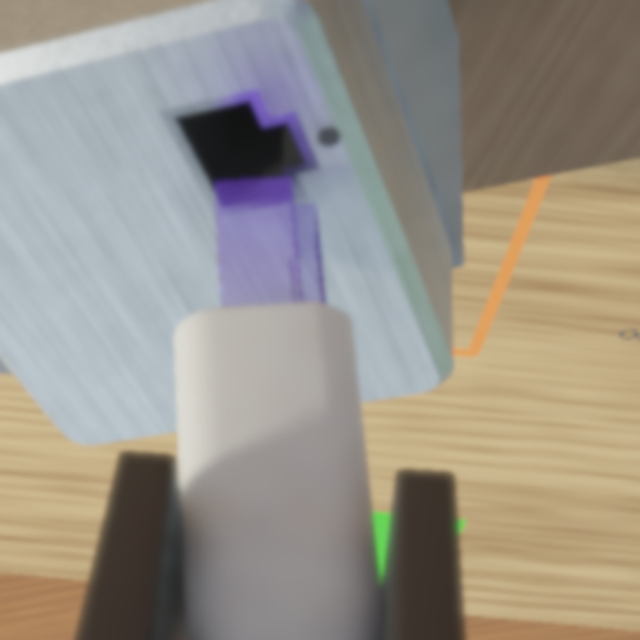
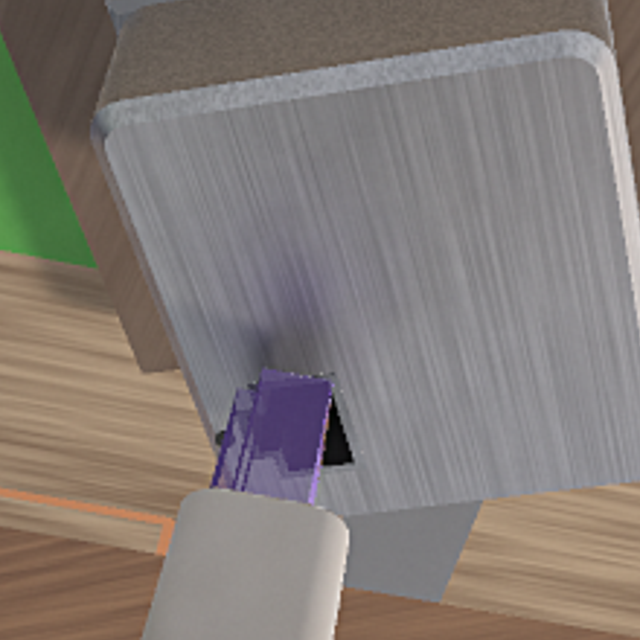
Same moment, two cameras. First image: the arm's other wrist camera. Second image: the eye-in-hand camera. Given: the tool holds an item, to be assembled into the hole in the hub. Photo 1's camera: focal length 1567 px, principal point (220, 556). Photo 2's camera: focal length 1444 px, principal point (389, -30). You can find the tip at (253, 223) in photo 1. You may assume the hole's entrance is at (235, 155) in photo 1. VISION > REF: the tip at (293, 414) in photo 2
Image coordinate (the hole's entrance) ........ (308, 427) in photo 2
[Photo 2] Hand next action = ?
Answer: Swing the item's rear end 6 deg right, pivoting on its tip. Twist it 18 deg counterclockwise, as seen from its rear end. Move the item 2 mm right and 5 mm away from the camera. Then slide it straight in.
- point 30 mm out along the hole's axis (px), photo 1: (216, 447)
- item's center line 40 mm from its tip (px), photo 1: (283, 625)
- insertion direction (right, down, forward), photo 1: [0.05, -0.88, 0.48]
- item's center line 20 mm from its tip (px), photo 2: (250, 602)
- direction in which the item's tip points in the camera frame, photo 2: [0.12, -0.52, 0.84]
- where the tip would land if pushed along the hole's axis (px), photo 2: (295, 389)
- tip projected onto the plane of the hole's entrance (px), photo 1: (255, 196)
